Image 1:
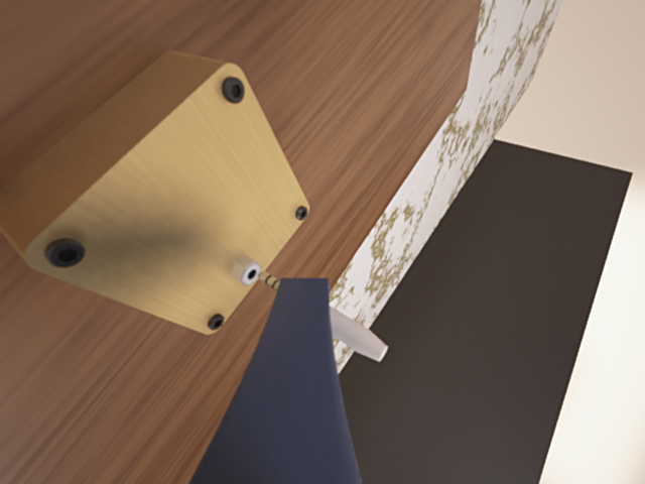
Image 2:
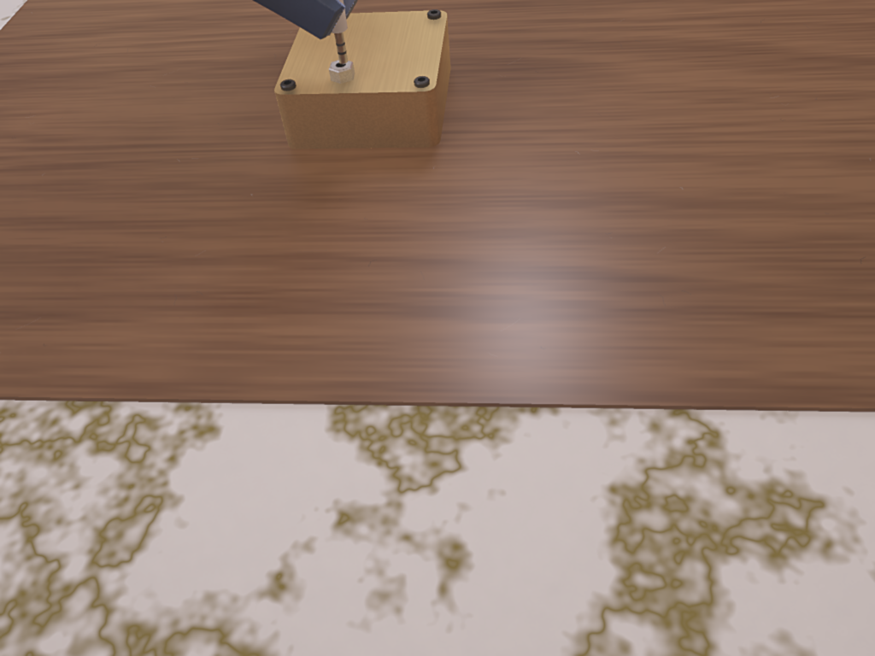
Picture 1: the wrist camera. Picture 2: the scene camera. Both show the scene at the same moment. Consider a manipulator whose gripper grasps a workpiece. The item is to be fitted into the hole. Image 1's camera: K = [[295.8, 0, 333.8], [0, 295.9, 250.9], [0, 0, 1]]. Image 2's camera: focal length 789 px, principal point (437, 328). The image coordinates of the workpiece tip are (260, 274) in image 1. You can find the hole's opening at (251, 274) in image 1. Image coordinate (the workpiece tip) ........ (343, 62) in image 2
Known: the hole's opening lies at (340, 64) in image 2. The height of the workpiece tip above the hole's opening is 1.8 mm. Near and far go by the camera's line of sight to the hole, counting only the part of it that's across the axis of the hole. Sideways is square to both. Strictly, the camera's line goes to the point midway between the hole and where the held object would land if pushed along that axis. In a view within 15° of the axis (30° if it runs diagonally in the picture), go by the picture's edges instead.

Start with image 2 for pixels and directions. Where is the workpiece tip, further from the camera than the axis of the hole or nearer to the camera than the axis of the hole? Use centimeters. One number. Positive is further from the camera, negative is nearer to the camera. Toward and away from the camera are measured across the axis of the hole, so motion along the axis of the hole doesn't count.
-0.20
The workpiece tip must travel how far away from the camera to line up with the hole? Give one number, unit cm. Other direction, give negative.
0.20
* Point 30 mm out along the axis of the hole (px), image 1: (316, 317)
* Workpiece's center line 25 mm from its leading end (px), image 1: (313, 308)
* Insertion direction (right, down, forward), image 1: [-0.80, -0.42, 0.43]
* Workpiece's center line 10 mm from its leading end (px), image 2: (339, 38)
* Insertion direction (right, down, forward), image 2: [0.08, 0.67, 0.74]
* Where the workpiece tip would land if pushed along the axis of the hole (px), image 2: (344, 66)
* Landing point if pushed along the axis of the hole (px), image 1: (257, 272)
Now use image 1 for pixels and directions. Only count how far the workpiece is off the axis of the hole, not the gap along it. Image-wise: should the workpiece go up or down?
Down
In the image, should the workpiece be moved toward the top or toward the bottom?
Bottom
